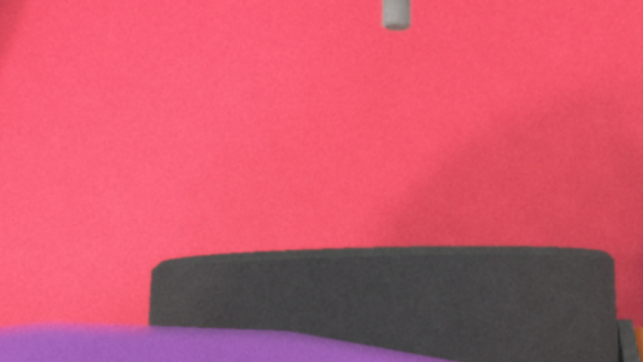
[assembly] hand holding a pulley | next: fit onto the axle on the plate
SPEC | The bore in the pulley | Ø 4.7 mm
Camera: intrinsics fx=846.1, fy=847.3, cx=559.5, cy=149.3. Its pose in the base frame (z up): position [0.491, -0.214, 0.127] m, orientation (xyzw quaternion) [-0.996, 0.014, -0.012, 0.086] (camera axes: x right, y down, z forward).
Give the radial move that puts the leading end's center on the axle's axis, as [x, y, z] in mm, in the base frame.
[0.1, 0.0, -0.5]

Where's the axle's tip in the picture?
[396, 27]

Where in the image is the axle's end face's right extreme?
[411, 28]

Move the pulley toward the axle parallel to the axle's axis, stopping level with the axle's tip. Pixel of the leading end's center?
[395, 26]

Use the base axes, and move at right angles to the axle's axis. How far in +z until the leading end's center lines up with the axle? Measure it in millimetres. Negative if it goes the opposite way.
-1

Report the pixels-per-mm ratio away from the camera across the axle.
2.8

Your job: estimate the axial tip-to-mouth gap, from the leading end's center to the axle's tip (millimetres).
25 mm

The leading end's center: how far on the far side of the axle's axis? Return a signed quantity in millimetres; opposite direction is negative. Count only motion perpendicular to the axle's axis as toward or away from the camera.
0

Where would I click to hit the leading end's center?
[394, 259]

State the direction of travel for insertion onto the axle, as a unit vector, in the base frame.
[0.00, 1.00, 0.00]

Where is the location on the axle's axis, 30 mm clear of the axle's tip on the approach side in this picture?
[395, 303]

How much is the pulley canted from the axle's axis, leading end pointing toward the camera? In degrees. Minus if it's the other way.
0

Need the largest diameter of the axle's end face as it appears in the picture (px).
29 px

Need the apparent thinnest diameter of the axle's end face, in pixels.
9 px

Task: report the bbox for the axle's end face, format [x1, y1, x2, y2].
[381, 23, 411, 32]

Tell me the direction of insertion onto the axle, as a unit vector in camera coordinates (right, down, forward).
[-0.03, -0.98, 0.17]

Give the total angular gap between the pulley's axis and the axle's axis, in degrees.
0 deg
